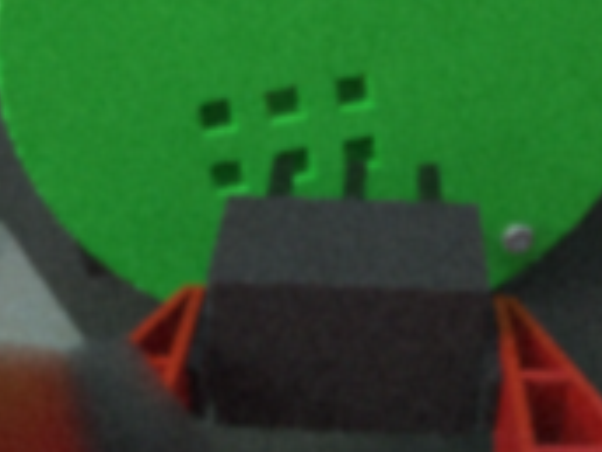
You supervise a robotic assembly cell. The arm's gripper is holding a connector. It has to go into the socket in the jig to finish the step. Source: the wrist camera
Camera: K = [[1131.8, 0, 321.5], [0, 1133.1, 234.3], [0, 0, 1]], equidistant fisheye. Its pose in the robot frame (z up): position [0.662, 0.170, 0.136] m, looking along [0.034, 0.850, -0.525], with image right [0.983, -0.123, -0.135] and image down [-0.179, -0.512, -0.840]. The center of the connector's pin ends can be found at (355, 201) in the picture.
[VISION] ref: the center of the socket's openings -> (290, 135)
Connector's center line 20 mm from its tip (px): (351, 264)
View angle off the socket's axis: 27°
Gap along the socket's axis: 12.7 mm
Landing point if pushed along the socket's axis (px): (344, 167)
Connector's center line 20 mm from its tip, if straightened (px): (374, 265)

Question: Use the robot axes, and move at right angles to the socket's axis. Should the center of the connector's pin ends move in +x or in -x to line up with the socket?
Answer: -x

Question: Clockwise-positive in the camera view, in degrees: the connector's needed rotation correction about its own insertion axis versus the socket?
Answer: -8°

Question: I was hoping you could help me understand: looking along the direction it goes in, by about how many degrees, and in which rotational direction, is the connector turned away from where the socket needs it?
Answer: 8° clockwise

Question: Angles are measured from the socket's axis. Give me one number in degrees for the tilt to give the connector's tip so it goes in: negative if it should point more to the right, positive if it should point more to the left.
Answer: +10°

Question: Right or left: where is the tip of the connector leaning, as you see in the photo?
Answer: right

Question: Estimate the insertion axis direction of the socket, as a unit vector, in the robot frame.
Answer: [0.00, 1.00, 0.00]

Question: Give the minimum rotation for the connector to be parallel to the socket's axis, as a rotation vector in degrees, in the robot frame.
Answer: [2, 0, 10]

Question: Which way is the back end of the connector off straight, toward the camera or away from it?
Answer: Toward the camera, by 3°.

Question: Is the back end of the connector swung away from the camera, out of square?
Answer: No

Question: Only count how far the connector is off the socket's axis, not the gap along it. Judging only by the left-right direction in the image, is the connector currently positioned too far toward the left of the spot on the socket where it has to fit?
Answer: No

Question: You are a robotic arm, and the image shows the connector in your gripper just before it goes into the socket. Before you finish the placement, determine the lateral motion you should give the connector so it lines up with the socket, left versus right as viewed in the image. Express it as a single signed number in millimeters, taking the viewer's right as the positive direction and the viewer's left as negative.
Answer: -7.8 mm

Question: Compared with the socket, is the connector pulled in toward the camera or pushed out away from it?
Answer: Pushed out

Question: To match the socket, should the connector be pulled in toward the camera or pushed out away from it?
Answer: Pulled in

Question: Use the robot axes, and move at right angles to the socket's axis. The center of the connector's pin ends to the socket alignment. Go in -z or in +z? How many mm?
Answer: 8.1 mm +z
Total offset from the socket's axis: 11.8 mm
